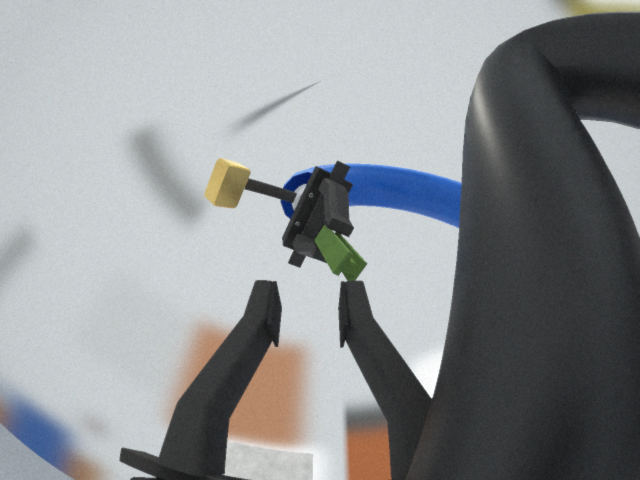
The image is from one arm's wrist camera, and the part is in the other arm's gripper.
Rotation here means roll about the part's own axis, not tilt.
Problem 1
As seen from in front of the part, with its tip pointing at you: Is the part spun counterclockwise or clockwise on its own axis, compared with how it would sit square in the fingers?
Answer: Clockwise
